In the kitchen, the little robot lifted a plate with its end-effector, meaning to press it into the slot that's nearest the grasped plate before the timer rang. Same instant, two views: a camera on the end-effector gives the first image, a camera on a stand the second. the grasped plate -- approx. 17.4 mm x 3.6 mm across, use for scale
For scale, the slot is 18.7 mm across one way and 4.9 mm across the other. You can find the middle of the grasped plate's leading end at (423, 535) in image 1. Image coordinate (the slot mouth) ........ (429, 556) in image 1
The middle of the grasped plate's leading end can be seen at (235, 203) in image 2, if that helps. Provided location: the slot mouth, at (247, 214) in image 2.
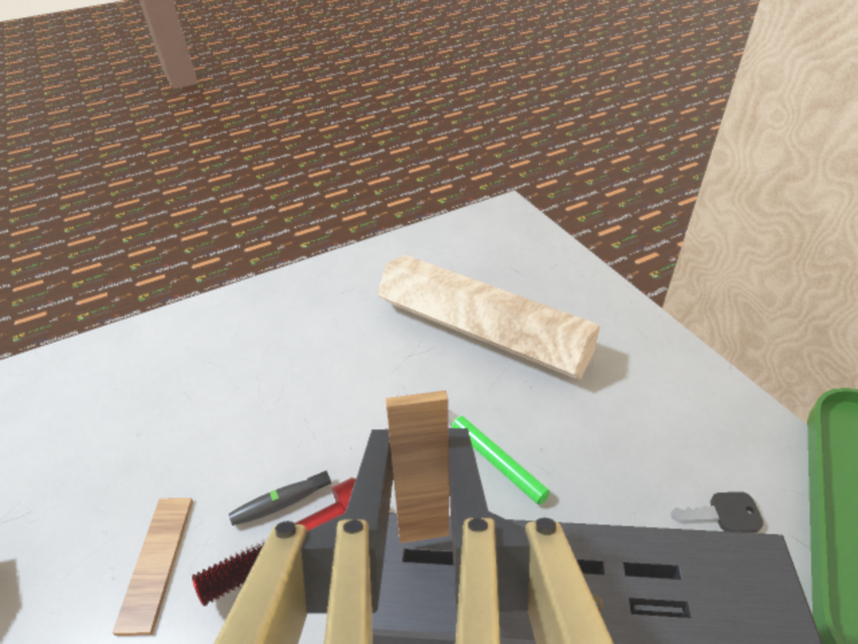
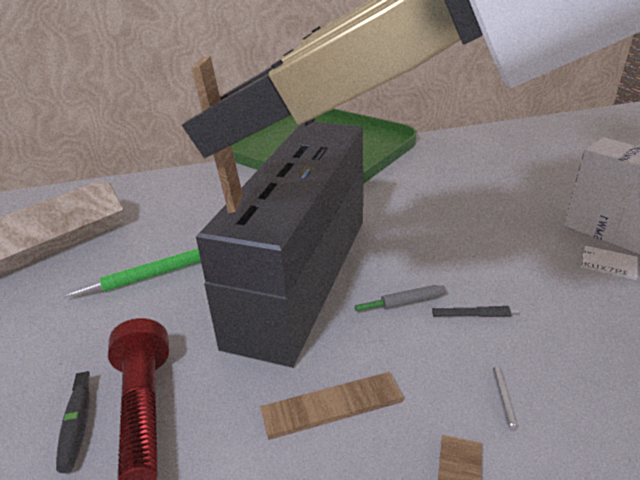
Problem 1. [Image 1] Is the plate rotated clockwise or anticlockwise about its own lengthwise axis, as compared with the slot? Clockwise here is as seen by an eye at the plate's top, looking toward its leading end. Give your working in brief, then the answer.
Across its leading end, its midline runs from (399, 539) to (448, 531)
Matched to the slot, that would run from (399, 533) to (448, 536)
So it's rolled about 14° anticlockwise
Answer: Anticlockwise
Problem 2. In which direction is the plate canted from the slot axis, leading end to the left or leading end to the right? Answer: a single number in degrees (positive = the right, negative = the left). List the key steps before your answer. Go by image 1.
Leading end at (423, 535)
50 mm back along its center line: (418, 441)
If it were straight, that would be at (416, 453)
The difference has a component of 3.2 px to the right
At about 3.36 px/mm, that's 3.2 / 3.36 = 1.0 mm
Its top leans asin(1.0 / 50) = 1° that way, so its leading end points to the left
Answer: -1
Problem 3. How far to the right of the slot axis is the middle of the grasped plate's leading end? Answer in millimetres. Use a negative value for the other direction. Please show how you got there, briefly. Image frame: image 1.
Leading end at (423, 535), slot at (429, 556)
Gap along the axis ≈ 6.9 mm
Pushed straight in, it lands at (424, 544)
Its miss has a component of 3.8 px to the left
Scale that way ≈ 2.79 px/mm
Offset = 3.8 / 2.79 = 1.4 mm
Answer: -1.4
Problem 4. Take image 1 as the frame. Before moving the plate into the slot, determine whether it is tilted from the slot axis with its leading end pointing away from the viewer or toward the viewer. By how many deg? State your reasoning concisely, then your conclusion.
If it were straight, the plate would be seen about 27° from end-on
It's seen about 32° from end-on
Its top leans 32 - 27 = 5° away from the viewer, so its leading end points toward the viewer
Answer: 5° toward
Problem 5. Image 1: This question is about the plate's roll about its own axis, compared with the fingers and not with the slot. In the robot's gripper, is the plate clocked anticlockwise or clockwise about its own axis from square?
Anticlockwise
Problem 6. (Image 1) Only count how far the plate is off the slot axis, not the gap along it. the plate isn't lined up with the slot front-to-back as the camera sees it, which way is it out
back, away from the camera
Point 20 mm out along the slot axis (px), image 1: (427, 529)
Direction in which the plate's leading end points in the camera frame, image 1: [0.03, 0.78, 0.63]
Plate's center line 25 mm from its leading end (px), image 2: (224, 156)
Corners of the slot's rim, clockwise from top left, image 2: (250, 205), (259, 206), (243, 225), (234, 223)
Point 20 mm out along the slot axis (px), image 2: (242, 179)
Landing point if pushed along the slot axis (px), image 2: (237, 215)
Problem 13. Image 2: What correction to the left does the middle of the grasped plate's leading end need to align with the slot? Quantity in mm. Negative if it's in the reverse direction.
-4.8
